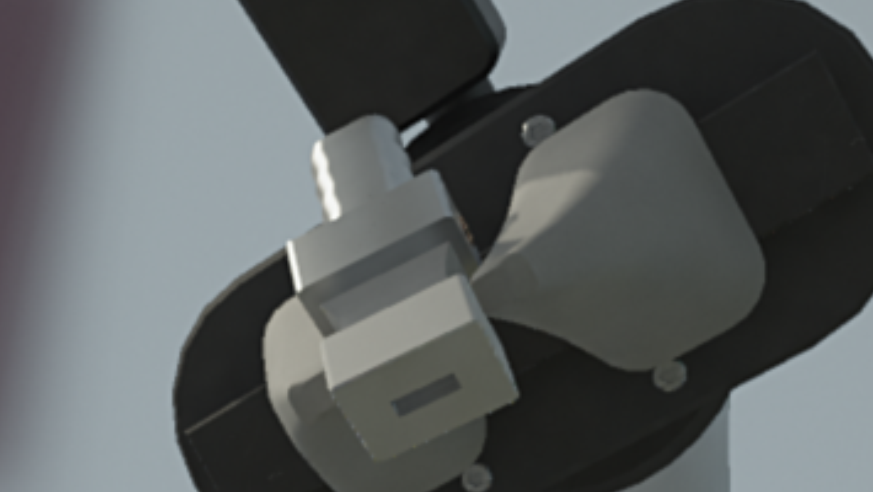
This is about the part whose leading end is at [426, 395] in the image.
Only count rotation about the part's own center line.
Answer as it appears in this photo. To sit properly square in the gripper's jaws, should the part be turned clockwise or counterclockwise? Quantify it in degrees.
9° counterclockwise
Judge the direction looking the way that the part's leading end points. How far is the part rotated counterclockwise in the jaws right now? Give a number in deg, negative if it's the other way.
9
